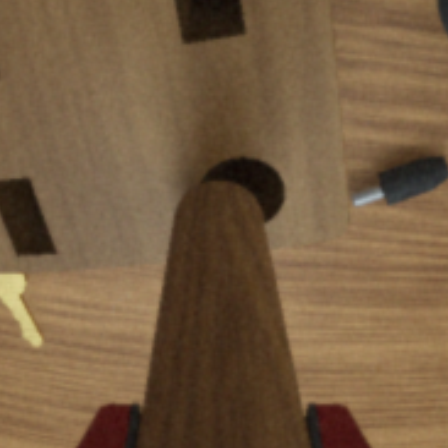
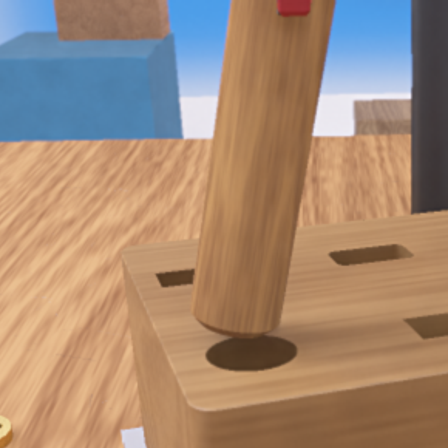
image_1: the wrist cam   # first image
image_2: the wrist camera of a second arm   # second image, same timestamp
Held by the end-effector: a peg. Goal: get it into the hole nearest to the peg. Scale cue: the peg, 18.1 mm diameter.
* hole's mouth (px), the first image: (242, 194)
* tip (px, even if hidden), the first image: (218, 218)
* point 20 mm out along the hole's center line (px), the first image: (245, 254)
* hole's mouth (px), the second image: (251, 352)
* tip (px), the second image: (233, 323)
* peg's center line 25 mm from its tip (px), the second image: (252, 203)
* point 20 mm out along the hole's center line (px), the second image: (244, 256)
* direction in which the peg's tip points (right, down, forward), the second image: [-0.20, 0.88, 0.42]
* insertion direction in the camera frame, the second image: [0.01, 0.89, 0.46]
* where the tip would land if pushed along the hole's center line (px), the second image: (235, 344)
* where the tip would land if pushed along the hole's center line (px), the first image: (218, 206)

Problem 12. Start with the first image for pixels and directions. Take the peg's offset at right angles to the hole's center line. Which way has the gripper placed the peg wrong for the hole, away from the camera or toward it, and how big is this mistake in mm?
Away from the camera, 2.8 mm.

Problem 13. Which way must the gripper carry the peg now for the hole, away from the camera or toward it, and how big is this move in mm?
Toward the camera, 2.8 mm.

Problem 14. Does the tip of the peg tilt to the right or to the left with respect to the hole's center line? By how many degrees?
left, 1°

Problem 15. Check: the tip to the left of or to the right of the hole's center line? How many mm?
left, 5.0 mm

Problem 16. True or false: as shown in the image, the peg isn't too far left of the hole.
False

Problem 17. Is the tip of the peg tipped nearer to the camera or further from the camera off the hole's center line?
further

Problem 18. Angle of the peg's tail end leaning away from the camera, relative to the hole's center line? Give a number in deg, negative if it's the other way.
-12

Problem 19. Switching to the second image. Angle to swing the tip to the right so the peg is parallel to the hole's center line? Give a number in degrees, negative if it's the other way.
12
